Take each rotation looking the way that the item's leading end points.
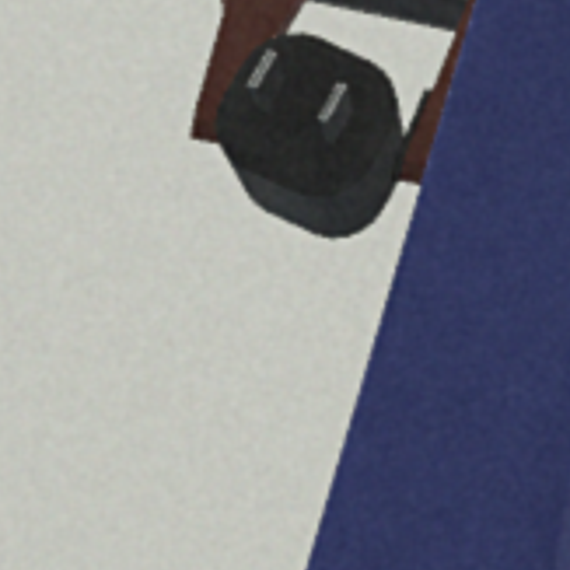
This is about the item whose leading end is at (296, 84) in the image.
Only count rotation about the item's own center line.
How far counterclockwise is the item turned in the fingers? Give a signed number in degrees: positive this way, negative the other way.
+13
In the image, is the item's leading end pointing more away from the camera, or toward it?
toward
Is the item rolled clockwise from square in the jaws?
no
